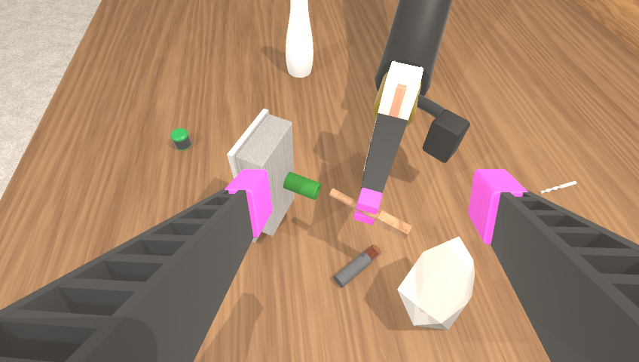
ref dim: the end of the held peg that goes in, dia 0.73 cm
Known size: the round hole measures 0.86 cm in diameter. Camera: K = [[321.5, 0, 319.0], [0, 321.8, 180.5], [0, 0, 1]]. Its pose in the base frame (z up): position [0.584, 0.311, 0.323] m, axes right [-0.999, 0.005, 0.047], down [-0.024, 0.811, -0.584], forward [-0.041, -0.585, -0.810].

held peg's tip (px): (331, 191)
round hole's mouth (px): (317, 191)
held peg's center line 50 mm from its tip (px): (381, 218)
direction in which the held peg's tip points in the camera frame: [-0.85, -0.45, 0.26]
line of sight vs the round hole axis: 79 degrees

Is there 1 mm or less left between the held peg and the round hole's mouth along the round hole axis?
no
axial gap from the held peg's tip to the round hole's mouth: 11.2 mm
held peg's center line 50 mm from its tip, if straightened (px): (384, 211)
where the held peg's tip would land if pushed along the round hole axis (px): (320, 187)

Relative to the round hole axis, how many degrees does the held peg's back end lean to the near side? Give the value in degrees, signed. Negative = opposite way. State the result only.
4

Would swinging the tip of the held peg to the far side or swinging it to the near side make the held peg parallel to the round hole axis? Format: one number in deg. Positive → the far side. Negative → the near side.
-4

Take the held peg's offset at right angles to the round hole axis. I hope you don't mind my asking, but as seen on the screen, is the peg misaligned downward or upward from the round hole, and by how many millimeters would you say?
Upward, 4.3 mm

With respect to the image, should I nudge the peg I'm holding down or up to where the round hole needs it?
down

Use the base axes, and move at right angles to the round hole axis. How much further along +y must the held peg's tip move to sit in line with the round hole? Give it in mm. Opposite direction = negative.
4.5

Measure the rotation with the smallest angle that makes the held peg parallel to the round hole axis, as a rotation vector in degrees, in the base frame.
[0, 1, 8]

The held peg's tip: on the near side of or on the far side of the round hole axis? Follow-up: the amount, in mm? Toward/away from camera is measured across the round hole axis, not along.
Can't tell exactly from this view: probably between 15.0 mm to the near side and 5.0 mm to the far side. A closer look or another angle would help.

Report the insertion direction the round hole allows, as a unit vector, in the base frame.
[0.92, -0.40, 0.00]

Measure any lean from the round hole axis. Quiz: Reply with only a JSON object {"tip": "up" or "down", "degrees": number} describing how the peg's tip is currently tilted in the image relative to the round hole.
{"tip": "up", "degrees": 7}
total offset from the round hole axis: 4.9 mm
